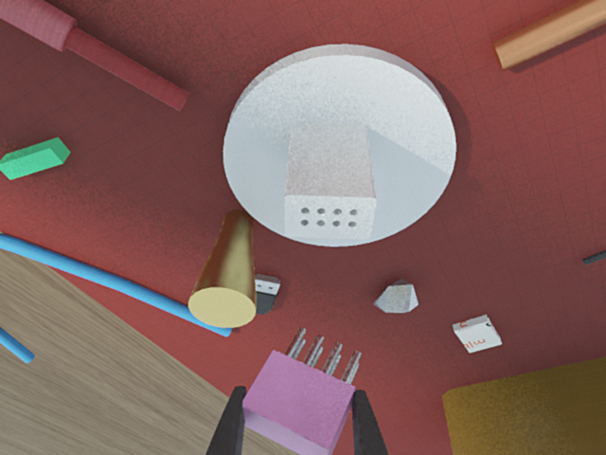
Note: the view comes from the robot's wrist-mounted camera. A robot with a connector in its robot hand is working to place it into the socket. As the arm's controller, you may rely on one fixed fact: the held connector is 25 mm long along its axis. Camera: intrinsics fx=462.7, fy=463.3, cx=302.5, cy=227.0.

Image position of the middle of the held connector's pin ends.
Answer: (329, 346)
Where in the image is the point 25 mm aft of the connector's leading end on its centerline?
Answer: (284, 435)
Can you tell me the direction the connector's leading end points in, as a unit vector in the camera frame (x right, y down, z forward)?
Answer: [0.44, -0.63, 0.64]
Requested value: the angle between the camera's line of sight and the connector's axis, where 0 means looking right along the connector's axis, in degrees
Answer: 61°
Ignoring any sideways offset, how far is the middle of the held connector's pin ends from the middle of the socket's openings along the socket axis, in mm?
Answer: 42 mm
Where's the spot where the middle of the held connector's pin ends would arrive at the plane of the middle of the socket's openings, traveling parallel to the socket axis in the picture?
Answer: (327, 231)
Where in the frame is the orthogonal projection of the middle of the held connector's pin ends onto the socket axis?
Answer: (330, 333)
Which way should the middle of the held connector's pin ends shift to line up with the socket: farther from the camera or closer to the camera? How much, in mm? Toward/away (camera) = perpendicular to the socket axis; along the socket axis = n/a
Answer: closer, 6 mm
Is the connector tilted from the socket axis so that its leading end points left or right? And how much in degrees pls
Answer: right, 24°
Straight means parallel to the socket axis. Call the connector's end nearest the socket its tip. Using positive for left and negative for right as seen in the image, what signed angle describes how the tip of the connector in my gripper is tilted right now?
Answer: -24°
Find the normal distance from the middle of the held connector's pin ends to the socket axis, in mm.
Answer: 6 mm
